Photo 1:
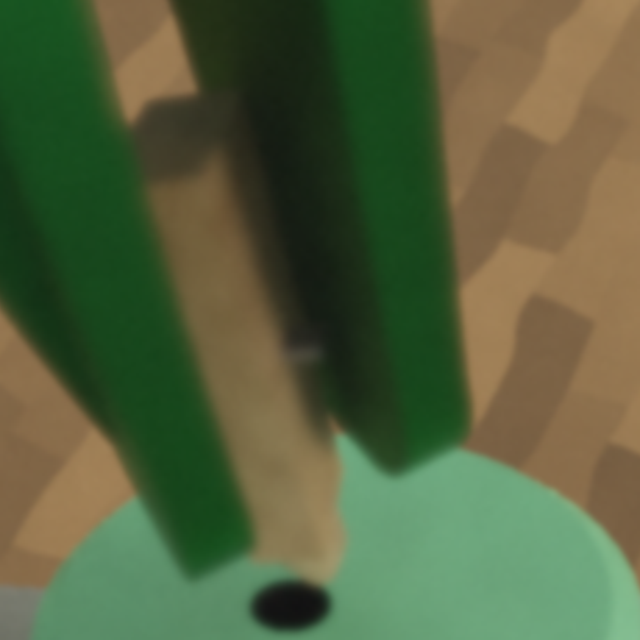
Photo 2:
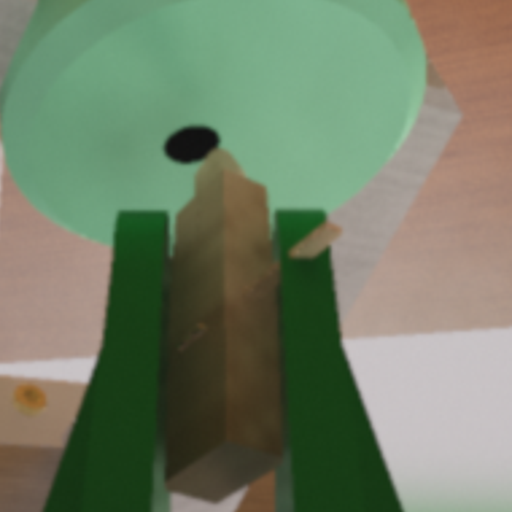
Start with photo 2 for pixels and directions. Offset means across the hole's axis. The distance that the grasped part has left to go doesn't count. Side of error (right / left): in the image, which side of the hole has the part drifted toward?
Right
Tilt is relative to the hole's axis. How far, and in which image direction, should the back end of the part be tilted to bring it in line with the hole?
11° to the right
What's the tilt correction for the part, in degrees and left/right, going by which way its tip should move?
11° left
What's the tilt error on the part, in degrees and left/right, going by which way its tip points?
11° right
